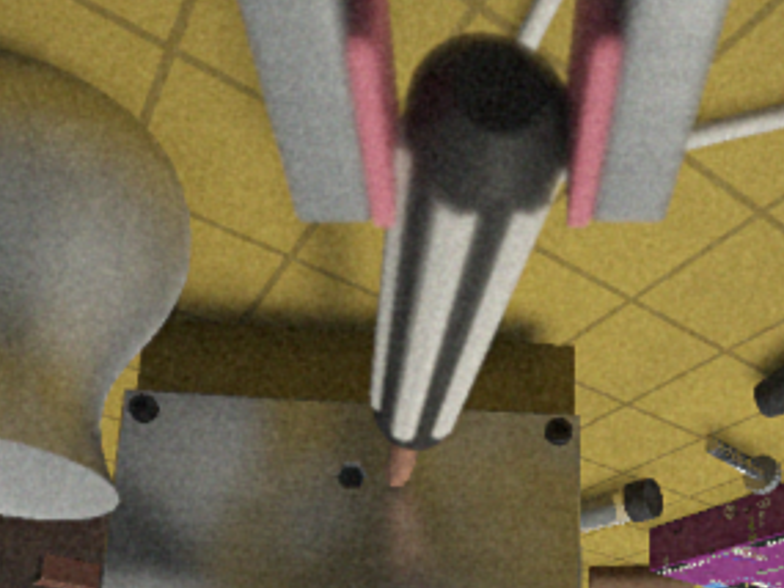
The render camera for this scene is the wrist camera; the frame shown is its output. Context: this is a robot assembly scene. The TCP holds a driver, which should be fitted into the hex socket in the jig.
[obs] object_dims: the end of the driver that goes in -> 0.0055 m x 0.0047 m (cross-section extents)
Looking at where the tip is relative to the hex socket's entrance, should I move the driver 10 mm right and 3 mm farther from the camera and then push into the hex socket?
Not yet. That move goes the wrong way. Swing the driver's back end 3° left and 10° farther from the camera, pivoting on its tip. Shift the driver 10 mm left and 3 mm farther from the camera. Then slide it straight in.
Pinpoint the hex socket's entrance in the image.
(350, 475)
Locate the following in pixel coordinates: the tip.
(396, 476)
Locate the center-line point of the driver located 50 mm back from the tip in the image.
(416, 400)
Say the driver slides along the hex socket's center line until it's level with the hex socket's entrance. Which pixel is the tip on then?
(397, 483)
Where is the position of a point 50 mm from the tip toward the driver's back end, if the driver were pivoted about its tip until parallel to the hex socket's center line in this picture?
(390, 346)
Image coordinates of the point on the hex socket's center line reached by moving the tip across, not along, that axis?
(349, 468)
